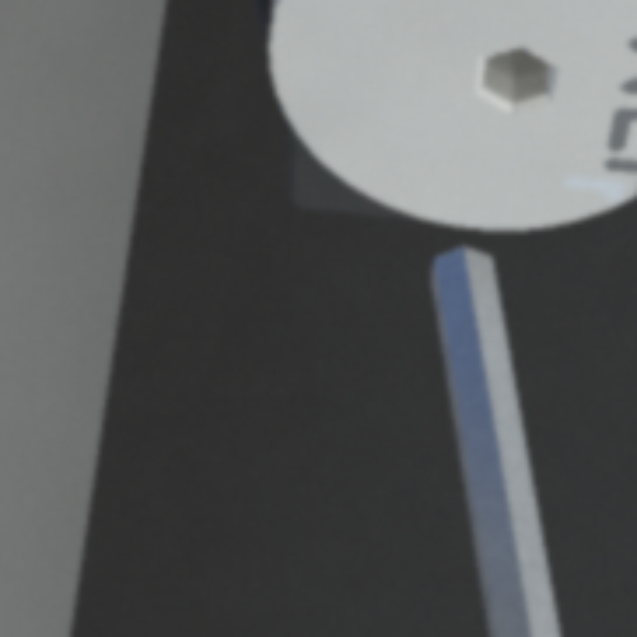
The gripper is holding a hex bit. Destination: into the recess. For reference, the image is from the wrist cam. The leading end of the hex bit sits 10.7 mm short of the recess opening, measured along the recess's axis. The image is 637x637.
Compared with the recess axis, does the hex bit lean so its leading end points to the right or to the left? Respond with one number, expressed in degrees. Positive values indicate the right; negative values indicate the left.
-10
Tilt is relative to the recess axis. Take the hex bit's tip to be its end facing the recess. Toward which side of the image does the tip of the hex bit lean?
Left
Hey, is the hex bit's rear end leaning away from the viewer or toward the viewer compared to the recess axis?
away
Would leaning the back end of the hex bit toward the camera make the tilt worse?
No
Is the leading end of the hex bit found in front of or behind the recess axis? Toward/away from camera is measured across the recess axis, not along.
behind
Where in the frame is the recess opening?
(516, 80)
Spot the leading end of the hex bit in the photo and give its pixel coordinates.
(460, 265)
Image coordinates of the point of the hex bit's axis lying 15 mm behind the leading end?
(497, 478)
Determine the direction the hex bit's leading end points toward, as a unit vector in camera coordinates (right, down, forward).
[-0.15, -0.90, 0.40]
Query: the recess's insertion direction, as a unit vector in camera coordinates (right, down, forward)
[0.02, -0.88, 0.47]
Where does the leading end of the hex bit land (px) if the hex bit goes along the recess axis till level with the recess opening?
(467, 132)
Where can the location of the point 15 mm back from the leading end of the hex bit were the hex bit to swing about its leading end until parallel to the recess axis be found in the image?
(450, 470)
